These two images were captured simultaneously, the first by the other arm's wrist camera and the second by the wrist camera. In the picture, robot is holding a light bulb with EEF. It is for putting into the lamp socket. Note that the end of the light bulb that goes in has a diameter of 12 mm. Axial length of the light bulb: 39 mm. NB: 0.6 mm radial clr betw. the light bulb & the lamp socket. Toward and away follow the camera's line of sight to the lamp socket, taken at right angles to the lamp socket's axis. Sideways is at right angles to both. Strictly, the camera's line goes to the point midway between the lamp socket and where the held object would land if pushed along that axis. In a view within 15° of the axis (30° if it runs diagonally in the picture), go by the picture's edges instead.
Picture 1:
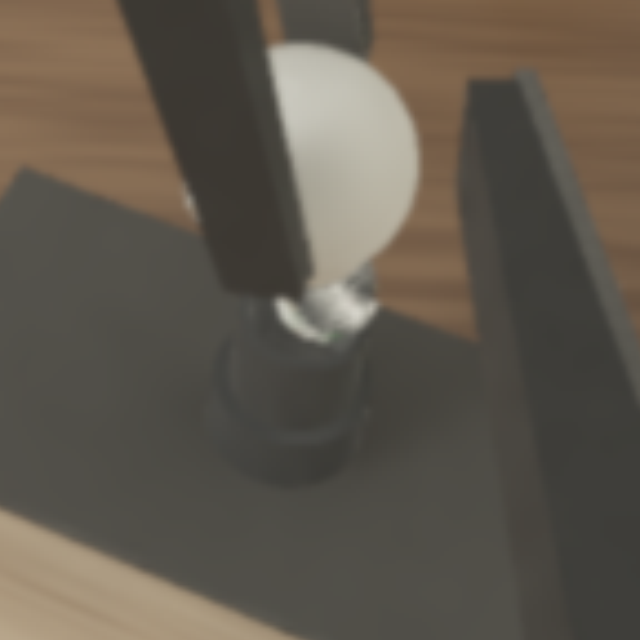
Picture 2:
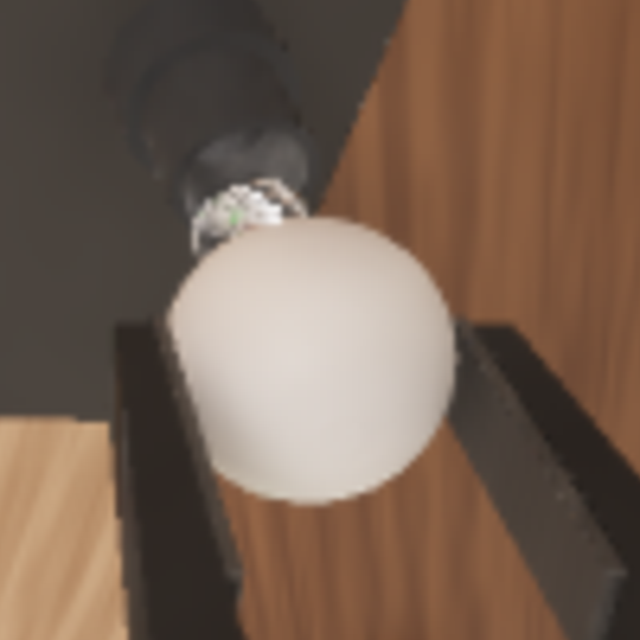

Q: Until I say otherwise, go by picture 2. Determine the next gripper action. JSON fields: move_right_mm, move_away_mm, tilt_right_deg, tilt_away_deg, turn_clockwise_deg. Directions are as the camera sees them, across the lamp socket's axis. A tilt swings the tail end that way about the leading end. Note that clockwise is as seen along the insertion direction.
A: {"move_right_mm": 1.7, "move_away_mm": -1.8, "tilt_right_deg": 0, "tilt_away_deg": 14, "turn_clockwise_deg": 0}
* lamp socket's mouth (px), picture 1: [304, 314]
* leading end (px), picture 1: [327, 300]
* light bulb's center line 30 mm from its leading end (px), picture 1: [294, 145]
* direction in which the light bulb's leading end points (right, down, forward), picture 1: [0.20, 0.59, 0.78]
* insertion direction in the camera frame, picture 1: [-0.03, 0.65, 0.76]
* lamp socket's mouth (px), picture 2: [245, 180]
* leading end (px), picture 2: [248, 226]
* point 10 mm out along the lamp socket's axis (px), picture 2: [272, 240]
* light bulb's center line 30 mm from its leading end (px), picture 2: [313, 377]
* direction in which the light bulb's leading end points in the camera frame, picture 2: [0.00, -0.53, 0.85]
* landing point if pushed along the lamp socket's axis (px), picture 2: [235, 199]
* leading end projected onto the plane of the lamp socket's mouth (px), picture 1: [322, 324]

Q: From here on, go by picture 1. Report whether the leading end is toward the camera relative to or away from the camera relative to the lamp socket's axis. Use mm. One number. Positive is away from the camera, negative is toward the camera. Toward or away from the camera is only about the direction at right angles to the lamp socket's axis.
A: -0.8

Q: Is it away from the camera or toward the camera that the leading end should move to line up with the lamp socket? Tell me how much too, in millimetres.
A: away, 0.8 mm
